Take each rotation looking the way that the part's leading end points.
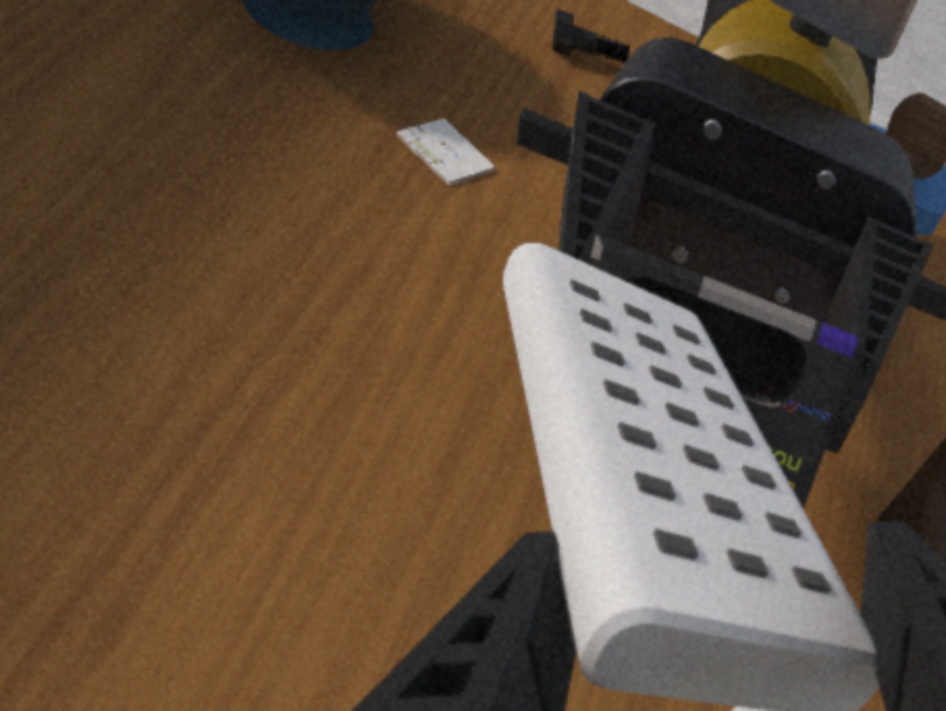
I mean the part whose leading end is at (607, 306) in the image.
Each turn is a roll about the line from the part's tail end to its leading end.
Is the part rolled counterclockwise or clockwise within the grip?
clockwise

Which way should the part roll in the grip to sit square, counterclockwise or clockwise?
counterclockwise

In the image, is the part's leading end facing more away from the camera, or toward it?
away
